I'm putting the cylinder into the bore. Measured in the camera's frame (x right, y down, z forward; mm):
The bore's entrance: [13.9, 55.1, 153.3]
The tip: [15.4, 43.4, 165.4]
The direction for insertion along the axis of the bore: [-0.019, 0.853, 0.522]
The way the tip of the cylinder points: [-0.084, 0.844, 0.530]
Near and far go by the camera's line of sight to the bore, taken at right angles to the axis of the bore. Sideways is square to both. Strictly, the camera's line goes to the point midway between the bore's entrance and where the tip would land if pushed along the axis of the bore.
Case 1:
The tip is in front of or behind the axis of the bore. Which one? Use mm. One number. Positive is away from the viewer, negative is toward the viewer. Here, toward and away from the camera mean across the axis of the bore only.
+16
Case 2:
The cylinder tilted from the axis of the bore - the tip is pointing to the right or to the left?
Left
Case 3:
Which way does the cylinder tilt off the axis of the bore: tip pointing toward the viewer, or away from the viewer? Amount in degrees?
0 degrees
